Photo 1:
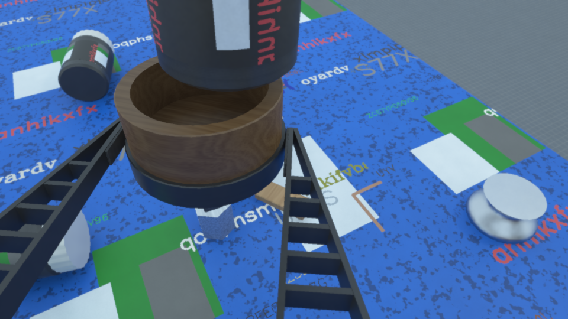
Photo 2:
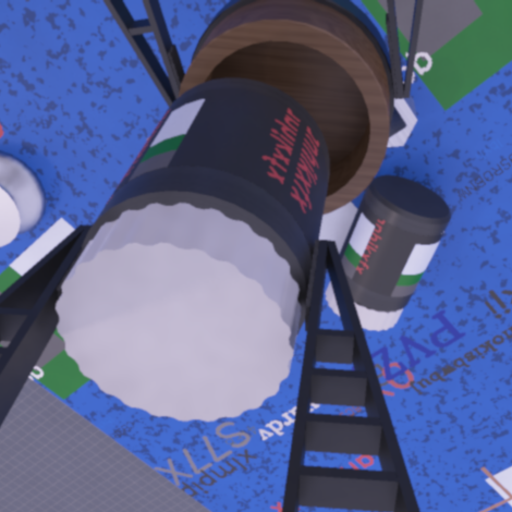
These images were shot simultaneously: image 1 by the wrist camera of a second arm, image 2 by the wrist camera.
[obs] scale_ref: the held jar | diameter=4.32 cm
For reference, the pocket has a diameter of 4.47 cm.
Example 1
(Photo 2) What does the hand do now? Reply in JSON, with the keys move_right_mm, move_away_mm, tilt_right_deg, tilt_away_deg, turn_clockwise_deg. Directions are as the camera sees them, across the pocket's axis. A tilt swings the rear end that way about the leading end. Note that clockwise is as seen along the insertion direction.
{"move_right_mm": 6.9, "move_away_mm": -7.2, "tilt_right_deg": 1, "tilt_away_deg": -1, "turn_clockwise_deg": 0}
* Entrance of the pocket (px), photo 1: (201, 84)
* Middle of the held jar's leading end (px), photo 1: (229, 58)
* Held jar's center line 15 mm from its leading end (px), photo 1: (226, 11)
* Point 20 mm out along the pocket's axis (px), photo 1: (192, 24)
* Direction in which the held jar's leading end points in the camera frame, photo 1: [-0.04, 0.74, 0.67]
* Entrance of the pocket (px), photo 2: (282, 129)
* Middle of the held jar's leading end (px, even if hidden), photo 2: (244, 159)
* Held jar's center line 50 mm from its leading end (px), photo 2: (199, 278)
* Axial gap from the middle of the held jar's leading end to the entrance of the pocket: 8.2 mm
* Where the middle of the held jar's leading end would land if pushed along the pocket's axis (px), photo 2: (249, 144)
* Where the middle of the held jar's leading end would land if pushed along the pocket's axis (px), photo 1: (231, 81)
